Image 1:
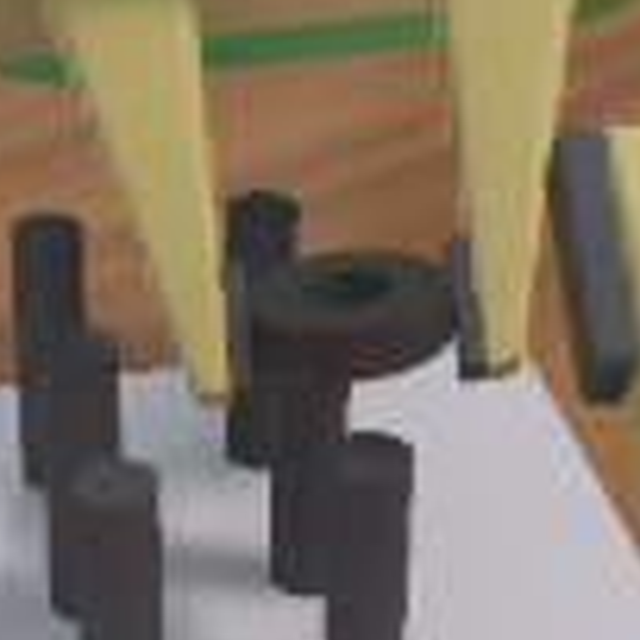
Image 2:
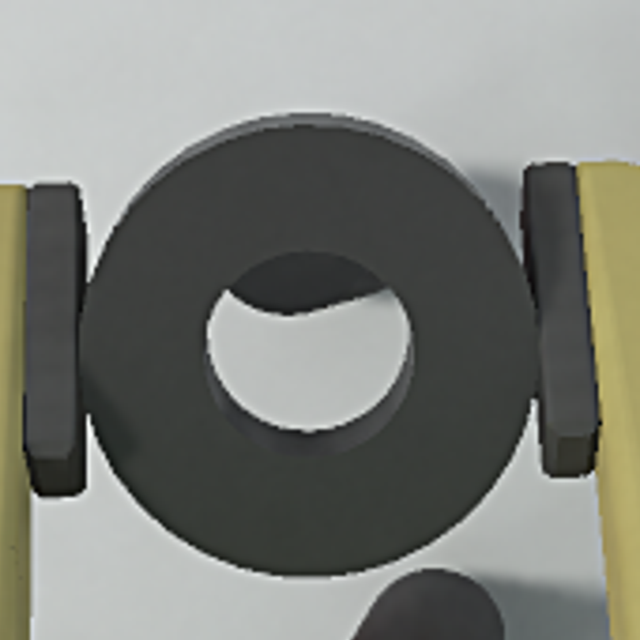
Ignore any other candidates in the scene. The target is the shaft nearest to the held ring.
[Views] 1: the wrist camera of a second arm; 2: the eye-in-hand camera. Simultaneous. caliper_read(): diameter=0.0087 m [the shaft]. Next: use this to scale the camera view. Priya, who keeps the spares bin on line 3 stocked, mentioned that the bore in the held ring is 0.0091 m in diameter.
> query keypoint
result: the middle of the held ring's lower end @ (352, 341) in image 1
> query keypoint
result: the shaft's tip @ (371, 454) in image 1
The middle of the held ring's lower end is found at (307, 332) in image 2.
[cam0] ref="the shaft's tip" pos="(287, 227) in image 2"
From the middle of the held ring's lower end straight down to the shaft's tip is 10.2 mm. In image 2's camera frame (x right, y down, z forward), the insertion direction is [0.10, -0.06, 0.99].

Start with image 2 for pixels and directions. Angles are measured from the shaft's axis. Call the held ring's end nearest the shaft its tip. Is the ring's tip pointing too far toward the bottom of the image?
No
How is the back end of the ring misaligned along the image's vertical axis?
Tilted down
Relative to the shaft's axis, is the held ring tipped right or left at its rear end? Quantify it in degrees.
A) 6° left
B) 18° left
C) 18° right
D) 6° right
D
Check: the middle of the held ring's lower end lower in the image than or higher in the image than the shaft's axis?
lower
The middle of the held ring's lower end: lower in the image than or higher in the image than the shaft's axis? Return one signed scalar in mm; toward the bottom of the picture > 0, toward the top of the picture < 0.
+5
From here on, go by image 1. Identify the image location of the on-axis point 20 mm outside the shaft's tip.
(378, 280)
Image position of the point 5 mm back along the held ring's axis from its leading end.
(347, 295)
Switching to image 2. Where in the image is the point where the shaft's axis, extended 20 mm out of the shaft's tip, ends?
(234, 226)
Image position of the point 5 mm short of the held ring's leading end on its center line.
(308, 352)
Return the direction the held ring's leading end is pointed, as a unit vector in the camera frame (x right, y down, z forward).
[-0.01, -0.19, 0.98]
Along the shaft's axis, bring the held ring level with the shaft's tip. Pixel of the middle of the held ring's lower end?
(329, 324)
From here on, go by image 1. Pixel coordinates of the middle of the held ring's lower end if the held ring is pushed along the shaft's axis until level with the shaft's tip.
(348, 427)
